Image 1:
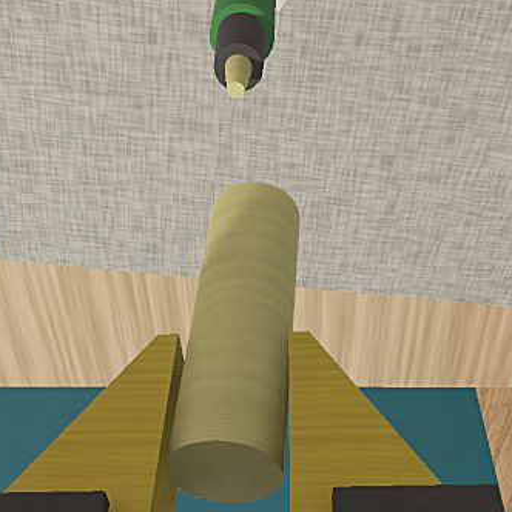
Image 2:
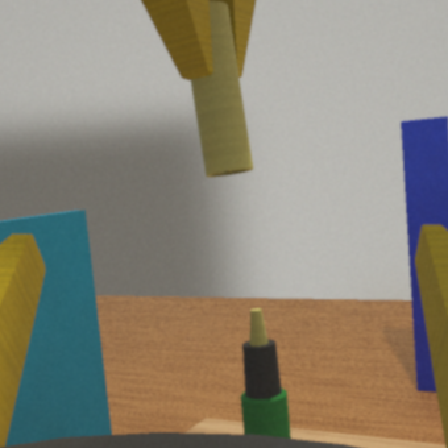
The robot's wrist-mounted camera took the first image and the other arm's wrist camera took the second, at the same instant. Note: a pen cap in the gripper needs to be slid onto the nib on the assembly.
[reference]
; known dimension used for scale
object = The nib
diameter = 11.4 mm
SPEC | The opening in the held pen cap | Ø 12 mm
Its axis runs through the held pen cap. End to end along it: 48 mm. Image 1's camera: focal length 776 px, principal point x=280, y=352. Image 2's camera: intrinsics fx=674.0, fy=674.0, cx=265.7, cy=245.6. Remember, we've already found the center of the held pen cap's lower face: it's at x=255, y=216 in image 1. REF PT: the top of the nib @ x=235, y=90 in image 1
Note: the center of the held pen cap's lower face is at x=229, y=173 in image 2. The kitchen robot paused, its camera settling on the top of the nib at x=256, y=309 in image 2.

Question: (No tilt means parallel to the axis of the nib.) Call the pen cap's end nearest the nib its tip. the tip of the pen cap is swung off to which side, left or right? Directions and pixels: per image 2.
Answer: right
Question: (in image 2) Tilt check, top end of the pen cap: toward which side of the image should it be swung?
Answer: Right
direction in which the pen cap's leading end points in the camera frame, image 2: [0.16, 0.99, 0.02]
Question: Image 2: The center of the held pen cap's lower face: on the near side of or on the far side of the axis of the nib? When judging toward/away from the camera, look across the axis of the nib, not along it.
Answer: near side
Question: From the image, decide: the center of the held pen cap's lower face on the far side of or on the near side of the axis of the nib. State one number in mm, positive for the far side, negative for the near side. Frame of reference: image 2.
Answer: -3.7
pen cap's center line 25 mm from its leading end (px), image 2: x=216, y=88
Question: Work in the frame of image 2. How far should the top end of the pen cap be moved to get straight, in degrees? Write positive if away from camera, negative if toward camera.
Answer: -6°
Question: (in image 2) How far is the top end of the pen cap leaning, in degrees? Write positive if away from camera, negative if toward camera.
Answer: +6°
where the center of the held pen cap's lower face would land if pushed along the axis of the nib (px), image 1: x=262, y=98
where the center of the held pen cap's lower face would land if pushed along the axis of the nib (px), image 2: x=242, y=313
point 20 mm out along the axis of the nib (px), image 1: x=230, y=139
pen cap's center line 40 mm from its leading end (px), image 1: x=230, y=420
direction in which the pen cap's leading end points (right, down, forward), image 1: [0.06, -0.76, 0.65]
